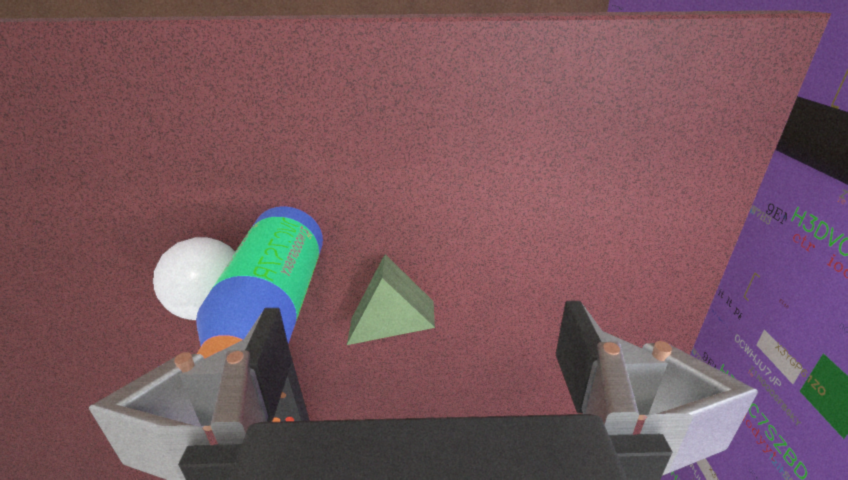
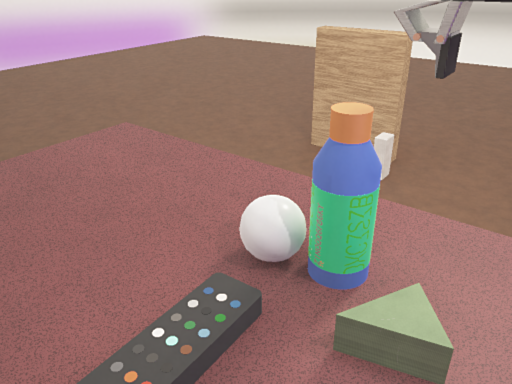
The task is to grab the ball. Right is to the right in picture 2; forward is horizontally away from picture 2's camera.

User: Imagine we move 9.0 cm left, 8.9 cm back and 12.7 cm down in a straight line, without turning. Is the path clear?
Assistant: No.
